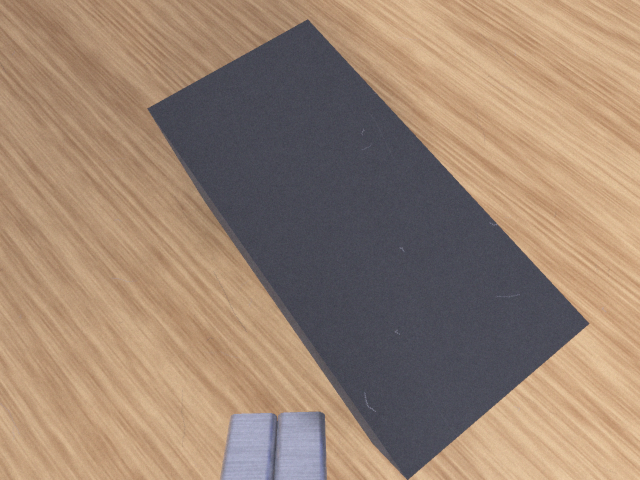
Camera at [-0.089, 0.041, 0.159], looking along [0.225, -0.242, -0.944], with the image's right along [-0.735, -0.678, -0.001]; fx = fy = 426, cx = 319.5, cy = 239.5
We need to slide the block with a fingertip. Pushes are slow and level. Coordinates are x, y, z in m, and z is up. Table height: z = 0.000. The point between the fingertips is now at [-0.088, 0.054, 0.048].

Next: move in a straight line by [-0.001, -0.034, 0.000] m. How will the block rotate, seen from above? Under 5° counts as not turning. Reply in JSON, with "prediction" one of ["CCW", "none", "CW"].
{"prediction": "CCW"}

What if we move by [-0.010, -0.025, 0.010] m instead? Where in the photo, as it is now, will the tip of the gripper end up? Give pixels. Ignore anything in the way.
[383, 377]

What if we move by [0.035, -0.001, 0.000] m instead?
[183, 327]

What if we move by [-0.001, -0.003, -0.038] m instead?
[299, 415]

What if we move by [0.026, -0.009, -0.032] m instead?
[251, 339]

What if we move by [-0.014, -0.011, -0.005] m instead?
[353, 434]

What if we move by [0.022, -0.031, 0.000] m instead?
[304, 276]
